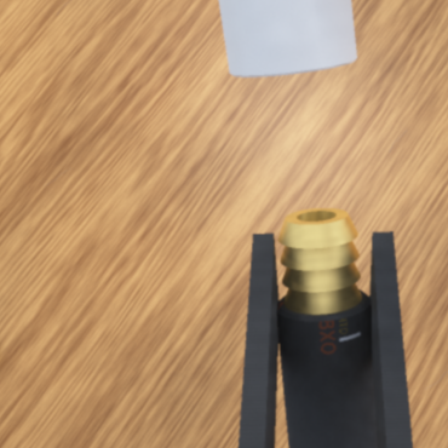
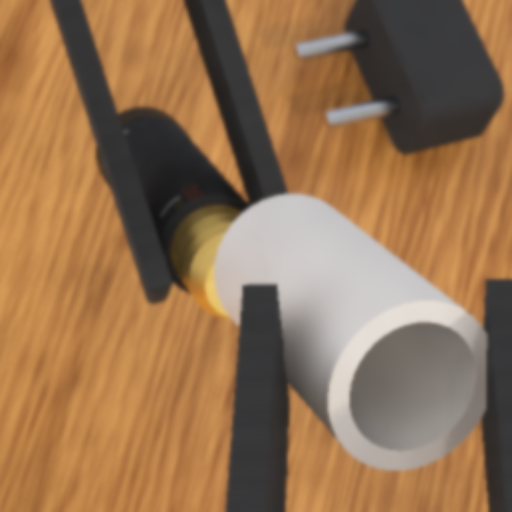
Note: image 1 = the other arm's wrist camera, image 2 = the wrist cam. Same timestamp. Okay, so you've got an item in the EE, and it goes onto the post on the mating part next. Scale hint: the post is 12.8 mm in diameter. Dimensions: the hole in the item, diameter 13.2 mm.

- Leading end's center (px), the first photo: [293, 67]
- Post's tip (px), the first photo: [316, 216]
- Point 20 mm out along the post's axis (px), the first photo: [306, 87]
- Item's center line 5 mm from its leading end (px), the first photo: [289, 29]
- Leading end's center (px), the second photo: [285, 265]
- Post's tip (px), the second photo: [241, 283]
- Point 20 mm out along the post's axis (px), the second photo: [286, 342]
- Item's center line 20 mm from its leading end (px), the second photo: [350, 327]
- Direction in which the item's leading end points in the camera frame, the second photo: [-0.42, -0.36, 0.84]
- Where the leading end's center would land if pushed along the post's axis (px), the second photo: [229, 201]
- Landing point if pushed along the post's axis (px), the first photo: [307, 237]

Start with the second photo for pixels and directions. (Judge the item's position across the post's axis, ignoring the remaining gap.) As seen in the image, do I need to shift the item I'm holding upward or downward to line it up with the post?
downward

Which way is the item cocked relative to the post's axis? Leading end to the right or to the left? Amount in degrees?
2° left

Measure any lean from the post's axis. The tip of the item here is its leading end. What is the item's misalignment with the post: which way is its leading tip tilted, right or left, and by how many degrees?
Left, 2 degrees

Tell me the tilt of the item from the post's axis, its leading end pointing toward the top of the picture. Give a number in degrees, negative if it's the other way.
-1

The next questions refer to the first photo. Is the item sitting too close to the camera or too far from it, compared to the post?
Too close

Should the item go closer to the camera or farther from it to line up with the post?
Farther
